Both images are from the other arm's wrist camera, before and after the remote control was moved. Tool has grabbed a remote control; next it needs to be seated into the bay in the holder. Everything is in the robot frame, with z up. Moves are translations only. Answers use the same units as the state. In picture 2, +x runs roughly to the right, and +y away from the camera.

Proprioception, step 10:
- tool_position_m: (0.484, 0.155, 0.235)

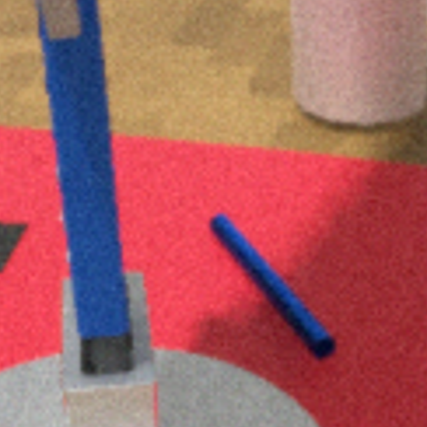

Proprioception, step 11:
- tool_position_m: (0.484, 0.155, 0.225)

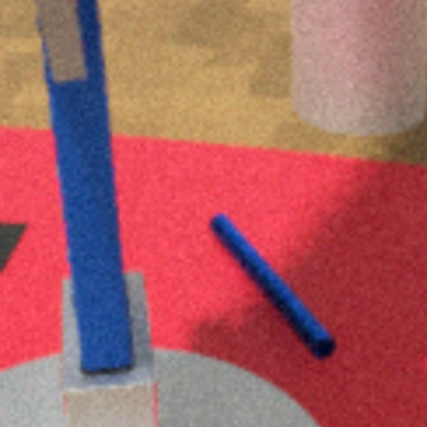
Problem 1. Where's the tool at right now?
(0.484, 0.155, 0.225)
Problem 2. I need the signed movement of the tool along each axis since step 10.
(0.000, 0.000, -0.010)
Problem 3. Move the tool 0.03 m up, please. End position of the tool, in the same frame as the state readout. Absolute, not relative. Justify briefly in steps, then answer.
Now at (0.484, 0.155, 0.225)
Move by (0.000, 0.000, 0.030)
x: 0.484 + 0.000 = 0.484
y: 0.155 + 0.000 = 0.155
z: 0.225 + 0.030 = 0.255
=> (0.484, 0.155, 0.255)
